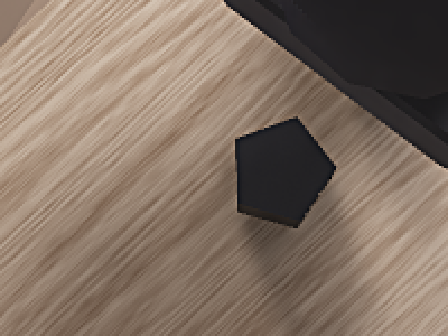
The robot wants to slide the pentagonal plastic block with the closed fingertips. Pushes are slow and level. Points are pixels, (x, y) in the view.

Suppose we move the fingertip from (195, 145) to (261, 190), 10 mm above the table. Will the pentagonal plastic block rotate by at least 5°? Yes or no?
Yes
